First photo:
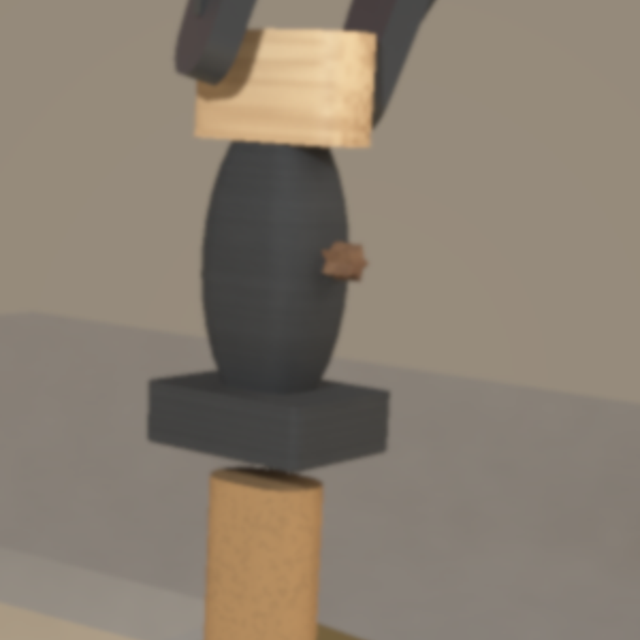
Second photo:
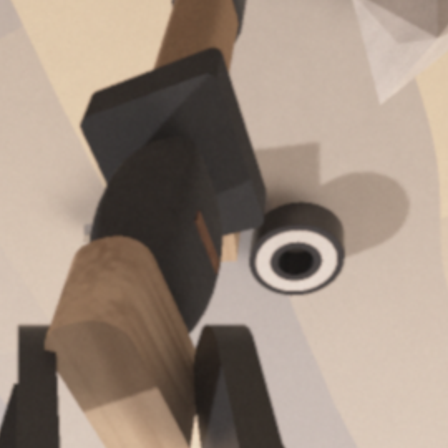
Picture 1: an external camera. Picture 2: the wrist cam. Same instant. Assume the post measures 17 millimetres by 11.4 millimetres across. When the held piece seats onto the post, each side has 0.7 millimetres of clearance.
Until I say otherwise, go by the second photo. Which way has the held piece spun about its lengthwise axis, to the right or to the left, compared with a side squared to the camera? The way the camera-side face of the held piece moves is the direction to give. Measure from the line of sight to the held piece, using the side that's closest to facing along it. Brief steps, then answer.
Across its leading end, its midline runs from [119, 164] to [246, 124]
Square to the camera, that would run from [115, 133] to [246, 157]
So it's rolled about 31° to the left
Answer: left
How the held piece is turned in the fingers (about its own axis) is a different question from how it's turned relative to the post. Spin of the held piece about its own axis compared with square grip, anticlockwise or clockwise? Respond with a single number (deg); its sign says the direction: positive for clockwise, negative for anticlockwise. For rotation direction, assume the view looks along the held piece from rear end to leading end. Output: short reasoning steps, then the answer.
Across its leading end, its midline runs from [119, 164] to [246, 124]
Square in the fingers, that would run from [115, 136] to [246, 154]
So it's rolled about 29° anticlockwise
Answer: -29
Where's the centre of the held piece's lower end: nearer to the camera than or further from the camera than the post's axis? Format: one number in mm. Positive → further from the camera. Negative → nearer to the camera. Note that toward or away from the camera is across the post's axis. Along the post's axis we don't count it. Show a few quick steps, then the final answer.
The second photo: leading end at [179, 145], post at [174, 145]
The first photo: leading end at [267, 446], post at [266, 478]
Let g be the gap along the axis, d the offset away from the second photo's camera, and s the offset to the right in the second photo
s ≈ 0.8 mm
In the second photo it looks -0.1 mm out along the axis: 0.51 g + 0.86 d - 0.01 s = -0.1
In the first photo it looks 4.5 mm out along the axis: 0.98 g - 0.21 d + 0.08 s = 4.5
Solving: g = 4.0 mm, d = -2.5 mm
Answer: -2.5
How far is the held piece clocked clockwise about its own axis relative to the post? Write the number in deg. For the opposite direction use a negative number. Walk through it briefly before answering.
Across its leading end, its midline runs from [119, 164] to [246, 124]
Matched to the post, that would run from [119, 164] to [246, 124]
So it's rolled about 0°
Answer: 0
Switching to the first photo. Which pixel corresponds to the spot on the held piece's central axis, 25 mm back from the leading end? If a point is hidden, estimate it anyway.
[274, 268]
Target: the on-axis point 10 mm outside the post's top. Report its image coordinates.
[269, 407]
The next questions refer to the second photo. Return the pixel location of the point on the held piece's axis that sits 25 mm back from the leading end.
[158, 237]
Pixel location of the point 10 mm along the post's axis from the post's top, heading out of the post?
[166, 177]
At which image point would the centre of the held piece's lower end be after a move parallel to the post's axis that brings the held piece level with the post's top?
[182, 132]
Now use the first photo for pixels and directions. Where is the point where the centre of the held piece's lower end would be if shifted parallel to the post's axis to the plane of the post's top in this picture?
[265, 474]
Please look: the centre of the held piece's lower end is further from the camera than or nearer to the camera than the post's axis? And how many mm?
2.7 mm further
